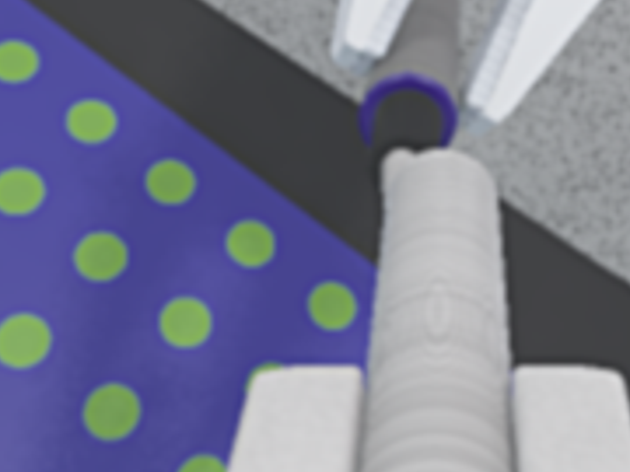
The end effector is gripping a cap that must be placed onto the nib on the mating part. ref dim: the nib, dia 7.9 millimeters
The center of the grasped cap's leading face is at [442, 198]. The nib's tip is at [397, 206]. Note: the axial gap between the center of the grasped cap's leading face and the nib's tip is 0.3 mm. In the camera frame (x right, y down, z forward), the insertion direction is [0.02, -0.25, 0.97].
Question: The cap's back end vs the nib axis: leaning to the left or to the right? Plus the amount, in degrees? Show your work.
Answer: Leading end at [442, 198]
30 mm back along its center line: [438, 401]
If it were straight, that would be at [433, 386]
The difference has a component of 5.8 px to the right
At about 14.31 px/mm, that's 5.8 / 14.31 = 0.4 mm
Its back end leans asin(0.4 / 30) = 1° that way, so its leading end points to the left
Answer: 1 degree right
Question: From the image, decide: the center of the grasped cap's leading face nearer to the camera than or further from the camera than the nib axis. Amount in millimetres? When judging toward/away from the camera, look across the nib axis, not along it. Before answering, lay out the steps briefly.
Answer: Leading end at [442, 198], nib at [397, 206]
Gap along the axis ≈ 0.3 mm
Pushed straight on, it lands at [442, 197]
Its miss has a component of 13.0 px nearer to the camera
Scale that way ≈ 9.61 px/mm
Offset = 13.0 / 9.61 = 1.4 mm
Answer: 1.4 mm nearer
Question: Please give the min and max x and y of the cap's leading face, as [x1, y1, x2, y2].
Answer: [388, 149, 496, 246]
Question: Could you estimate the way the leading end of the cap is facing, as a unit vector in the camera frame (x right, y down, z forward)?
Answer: [0.01, -0.29, 0.96]
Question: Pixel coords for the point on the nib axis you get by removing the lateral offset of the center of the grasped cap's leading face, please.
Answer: [397, 207]
